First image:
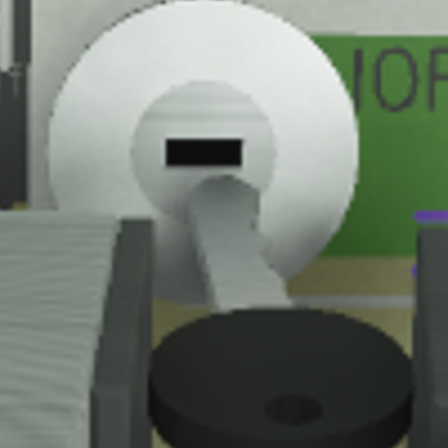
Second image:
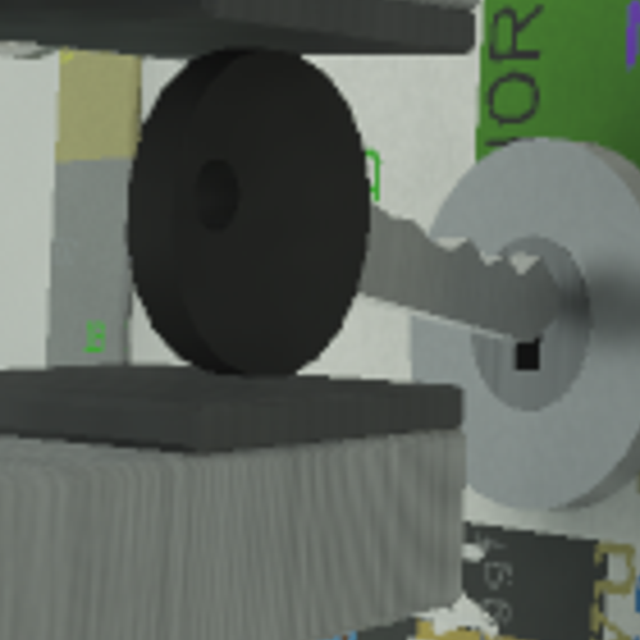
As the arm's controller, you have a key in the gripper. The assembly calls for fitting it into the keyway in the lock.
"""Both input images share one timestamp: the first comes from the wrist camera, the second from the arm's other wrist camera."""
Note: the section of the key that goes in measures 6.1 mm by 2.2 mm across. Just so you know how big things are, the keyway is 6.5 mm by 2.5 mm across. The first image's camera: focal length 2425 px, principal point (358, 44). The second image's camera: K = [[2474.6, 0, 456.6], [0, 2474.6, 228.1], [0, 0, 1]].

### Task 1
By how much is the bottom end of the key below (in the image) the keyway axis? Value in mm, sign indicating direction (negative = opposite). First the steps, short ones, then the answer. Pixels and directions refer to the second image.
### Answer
Tip at (545, 303), keyway at (529, 323)
Gap along the axis ≈ 1.2 mm
Pushed straight in, it lands at (557, 304)
Its miss has a component of 20.4 px up in the image
Scale that way ≈ 14.56 px/mm
Offset = 20.4 / 14.56 = 1.4 mm
Answer: -1.4
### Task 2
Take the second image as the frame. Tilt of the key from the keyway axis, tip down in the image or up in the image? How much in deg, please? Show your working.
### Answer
Tip at (545, 303)
30 mm back along its center line: (286, 223)
If it were straight, that would be at (183, 279)
The difference has a component of 61.3 px up in the image
At about 16.95 px/mm, that's 61.3 / 16.95 = 3.6 mm
Its back end leans asin(3.6 / 30) = 7° that way, so its tip points down in the image
Answer: 7° down
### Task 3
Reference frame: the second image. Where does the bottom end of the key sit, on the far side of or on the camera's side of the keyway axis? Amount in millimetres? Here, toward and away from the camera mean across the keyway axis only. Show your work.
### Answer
Tip at (545, 303), keyway at (529, 323)
Gap along the axis ≈ 1.2 mm
Pushed straight in, it lands at (557, 304)
Its miss has a component of 26.9 px towards the camera
Scale that way ≈ 10.02 px/mm
Offset = 26.9 / 10.02 = 2.7 mm
Answer: 2.7 mm to the camera's side
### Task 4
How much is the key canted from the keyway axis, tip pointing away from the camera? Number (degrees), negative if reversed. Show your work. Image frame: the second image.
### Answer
Tip at (545, 303)
30 mm back along its center line: (286, 223)
If it were straight, that would be at (183, 279)
The difference has a component of 81.4 px towards the camera
At about 10.08 px/mm, that's 81.4 / 10.08 = 8.1 mm
Its back end leans asin(8.1 / 30) = 16° that way, so its tip points away from the camera
Answer: 16
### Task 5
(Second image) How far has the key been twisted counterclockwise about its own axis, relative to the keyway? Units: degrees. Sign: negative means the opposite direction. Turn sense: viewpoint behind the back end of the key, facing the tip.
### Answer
1
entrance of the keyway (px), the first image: (203, 153)
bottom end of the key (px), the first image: (220, 187)
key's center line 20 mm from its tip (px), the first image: (254, 301)
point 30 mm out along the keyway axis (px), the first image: (207, 217)
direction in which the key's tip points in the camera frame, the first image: [-0.18, -0.37, 0.91]
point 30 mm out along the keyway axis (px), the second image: (172, 302)
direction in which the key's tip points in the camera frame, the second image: [0.53, 0.18, 0.83]
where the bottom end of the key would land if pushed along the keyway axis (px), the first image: (220, 185)
